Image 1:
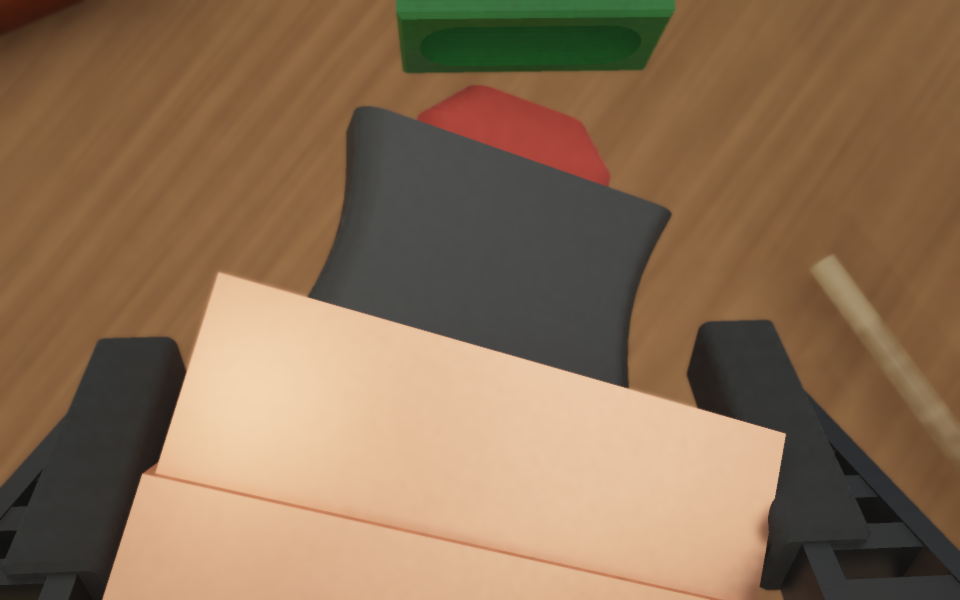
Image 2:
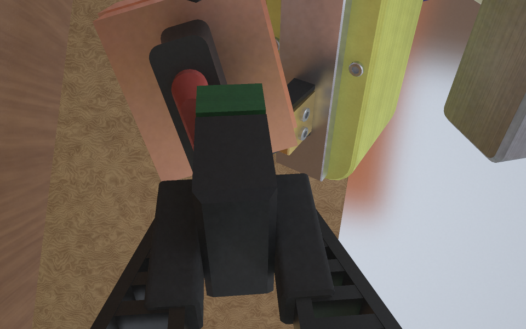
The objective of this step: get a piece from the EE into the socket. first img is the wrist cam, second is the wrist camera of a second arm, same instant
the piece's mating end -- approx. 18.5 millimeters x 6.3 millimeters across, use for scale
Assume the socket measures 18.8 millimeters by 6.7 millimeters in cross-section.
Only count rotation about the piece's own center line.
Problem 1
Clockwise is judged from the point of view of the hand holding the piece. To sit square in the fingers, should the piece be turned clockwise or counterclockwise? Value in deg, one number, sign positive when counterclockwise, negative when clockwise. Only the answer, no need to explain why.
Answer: 14

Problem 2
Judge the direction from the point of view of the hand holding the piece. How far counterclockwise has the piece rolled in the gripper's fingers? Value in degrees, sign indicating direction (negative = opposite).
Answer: -14

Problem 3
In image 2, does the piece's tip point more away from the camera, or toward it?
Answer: toward

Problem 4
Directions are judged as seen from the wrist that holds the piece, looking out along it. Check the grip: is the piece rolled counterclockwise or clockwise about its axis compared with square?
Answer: clockwise

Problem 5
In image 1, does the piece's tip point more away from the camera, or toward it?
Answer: away
